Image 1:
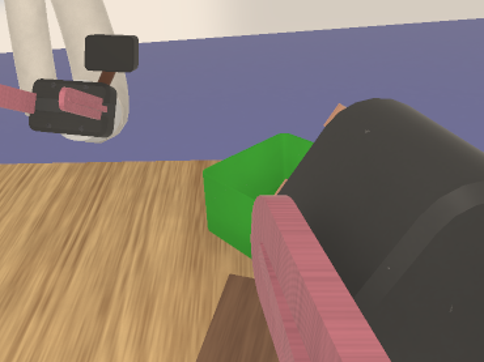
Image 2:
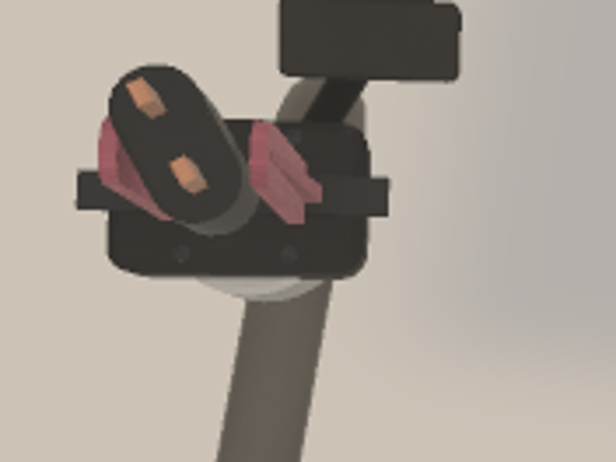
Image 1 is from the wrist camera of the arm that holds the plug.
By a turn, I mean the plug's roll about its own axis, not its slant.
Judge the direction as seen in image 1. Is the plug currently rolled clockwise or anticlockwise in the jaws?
Clockwise
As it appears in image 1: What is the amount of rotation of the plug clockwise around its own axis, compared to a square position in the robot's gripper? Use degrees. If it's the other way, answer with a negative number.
30
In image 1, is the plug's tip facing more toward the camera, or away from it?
Away
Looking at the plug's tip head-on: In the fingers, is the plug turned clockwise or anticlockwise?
Anticlockwise
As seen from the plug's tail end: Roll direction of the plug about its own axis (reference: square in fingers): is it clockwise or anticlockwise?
Clockwise
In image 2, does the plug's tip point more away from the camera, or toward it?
Toward
